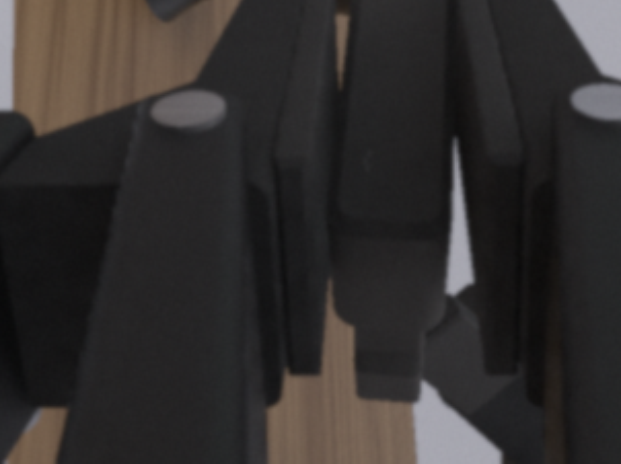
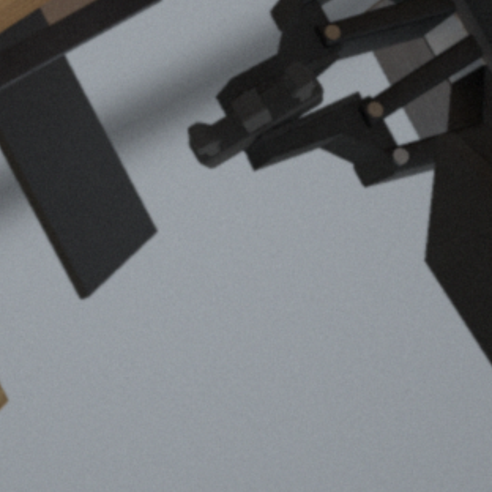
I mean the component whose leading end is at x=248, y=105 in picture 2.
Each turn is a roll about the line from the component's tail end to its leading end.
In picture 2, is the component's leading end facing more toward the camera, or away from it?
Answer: Toward
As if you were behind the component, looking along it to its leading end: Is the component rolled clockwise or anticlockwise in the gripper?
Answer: Clockwise
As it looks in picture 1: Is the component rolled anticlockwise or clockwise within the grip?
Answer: Clockwise
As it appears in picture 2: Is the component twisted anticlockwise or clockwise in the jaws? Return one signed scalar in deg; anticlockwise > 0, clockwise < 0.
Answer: 4
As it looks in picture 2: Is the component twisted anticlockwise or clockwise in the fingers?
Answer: Anticlockwise
